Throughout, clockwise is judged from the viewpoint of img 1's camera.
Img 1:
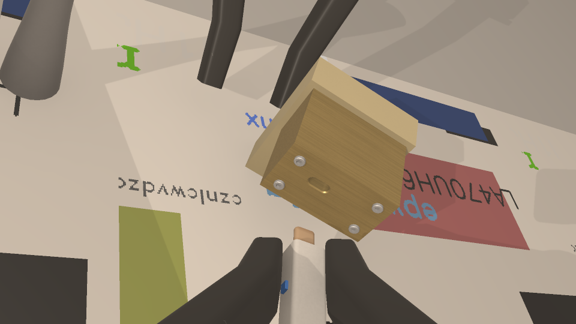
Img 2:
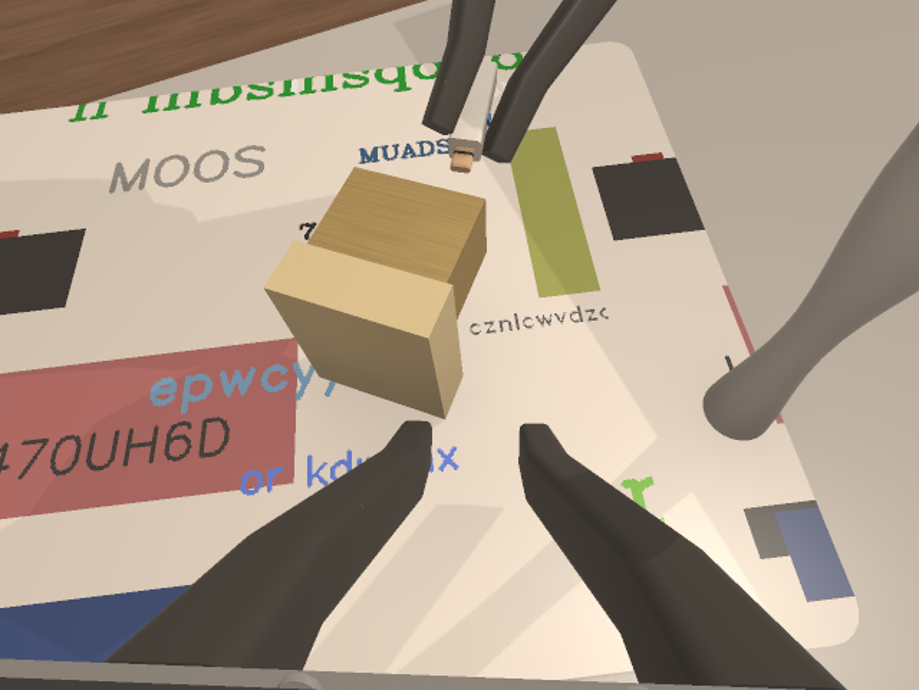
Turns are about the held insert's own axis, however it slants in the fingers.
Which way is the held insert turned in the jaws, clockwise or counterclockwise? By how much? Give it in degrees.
clockwise, 28°

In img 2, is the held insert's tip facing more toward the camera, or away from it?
toward

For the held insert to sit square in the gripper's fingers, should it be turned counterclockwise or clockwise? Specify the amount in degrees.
counterclockwise, 28°
